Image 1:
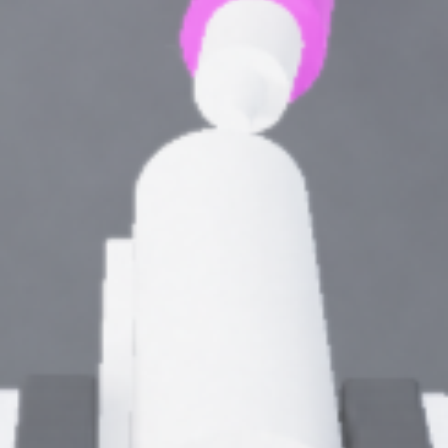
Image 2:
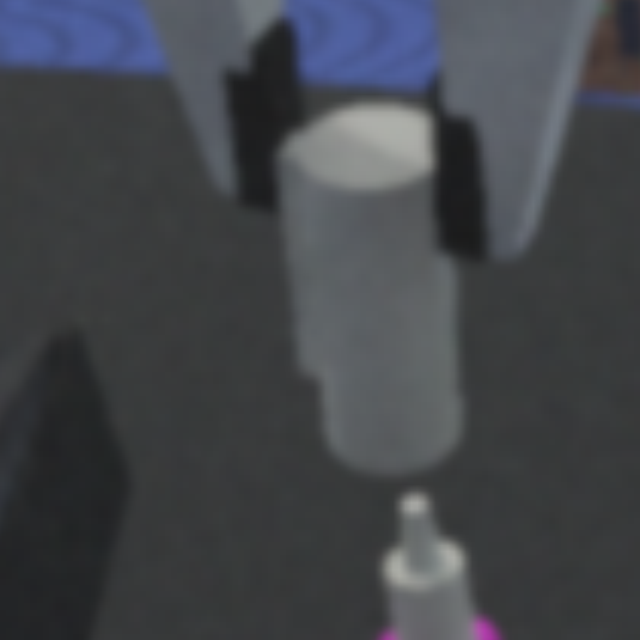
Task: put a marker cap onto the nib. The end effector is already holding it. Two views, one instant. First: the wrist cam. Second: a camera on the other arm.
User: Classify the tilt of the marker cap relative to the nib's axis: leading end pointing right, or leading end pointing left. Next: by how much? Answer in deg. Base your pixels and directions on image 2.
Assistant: Left, 3.0 degrees
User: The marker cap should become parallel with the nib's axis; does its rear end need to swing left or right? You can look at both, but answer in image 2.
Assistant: Left
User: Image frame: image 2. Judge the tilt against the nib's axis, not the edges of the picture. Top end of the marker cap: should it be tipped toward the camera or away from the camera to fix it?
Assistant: away
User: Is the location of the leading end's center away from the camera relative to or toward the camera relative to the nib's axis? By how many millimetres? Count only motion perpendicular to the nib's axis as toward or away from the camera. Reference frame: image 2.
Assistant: Toward, 2.4 mm
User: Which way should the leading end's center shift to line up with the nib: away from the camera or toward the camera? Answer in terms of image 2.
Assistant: Away
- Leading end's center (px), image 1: (220, 200)
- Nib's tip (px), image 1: (232, 124)
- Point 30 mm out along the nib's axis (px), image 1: (197, 257)
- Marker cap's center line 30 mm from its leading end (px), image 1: (233, 408)
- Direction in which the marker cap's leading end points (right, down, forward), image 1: [-0.01, -0.45, 0.89]
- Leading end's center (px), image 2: (394, 430)
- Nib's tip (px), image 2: (414, 504)
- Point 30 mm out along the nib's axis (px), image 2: (383, 299)
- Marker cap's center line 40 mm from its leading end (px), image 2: (372, 161)
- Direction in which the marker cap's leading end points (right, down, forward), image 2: [-0.02, 0.79, 0.61]
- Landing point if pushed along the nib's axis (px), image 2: (407, 515)
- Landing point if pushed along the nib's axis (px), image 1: (234, 147)
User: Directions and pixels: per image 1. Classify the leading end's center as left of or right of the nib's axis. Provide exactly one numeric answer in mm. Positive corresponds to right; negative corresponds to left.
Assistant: +0.8
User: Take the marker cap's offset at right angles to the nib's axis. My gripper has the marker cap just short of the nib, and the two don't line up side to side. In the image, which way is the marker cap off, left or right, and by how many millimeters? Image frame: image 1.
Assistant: Right, 0.8 mm
